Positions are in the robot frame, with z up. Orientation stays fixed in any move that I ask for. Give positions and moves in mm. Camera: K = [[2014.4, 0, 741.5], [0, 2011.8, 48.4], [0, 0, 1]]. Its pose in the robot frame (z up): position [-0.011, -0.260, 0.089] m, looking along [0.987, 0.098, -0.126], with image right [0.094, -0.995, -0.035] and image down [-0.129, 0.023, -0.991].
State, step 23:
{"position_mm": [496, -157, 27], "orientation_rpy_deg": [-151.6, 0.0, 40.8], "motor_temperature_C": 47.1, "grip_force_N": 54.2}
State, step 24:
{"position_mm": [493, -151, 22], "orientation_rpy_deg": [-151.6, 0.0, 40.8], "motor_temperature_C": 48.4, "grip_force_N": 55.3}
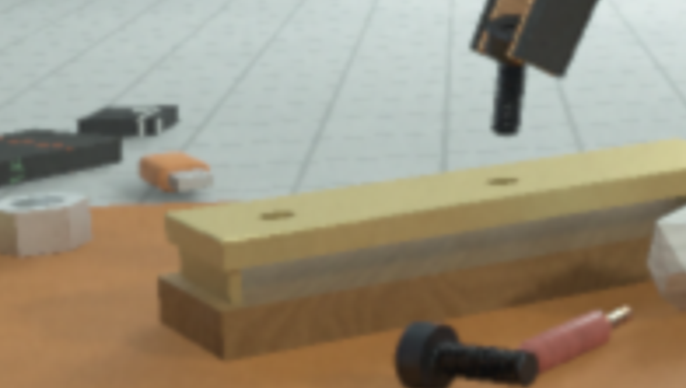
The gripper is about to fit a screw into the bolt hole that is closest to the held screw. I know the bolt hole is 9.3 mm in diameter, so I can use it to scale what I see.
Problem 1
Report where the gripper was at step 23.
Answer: [496, -157, 27]
